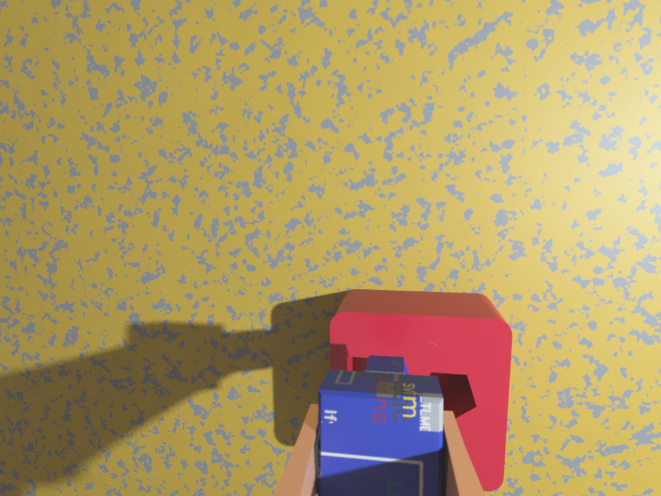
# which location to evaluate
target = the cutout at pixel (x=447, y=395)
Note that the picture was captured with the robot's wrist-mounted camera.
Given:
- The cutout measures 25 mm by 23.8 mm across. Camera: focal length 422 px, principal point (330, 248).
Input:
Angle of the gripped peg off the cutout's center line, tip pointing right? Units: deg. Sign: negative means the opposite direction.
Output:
-1

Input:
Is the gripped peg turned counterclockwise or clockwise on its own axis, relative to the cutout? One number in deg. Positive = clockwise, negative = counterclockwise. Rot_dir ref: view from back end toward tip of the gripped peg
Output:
0
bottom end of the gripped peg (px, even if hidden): (386, 378)
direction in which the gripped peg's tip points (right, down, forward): [0.16, -0.03, 0.99]
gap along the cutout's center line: 27 mm
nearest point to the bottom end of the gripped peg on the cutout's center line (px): (455, 429)
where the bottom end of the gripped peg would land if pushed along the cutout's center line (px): (388, 351)
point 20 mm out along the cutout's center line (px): (453, 420)

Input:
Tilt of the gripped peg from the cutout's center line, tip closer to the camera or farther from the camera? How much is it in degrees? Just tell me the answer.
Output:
farther, 7 degrees

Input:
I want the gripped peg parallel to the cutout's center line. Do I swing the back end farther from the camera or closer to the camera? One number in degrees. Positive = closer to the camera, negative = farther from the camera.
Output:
-7

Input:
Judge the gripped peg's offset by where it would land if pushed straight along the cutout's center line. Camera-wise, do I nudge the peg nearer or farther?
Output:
farther

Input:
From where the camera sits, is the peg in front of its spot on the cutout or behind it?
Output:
in front
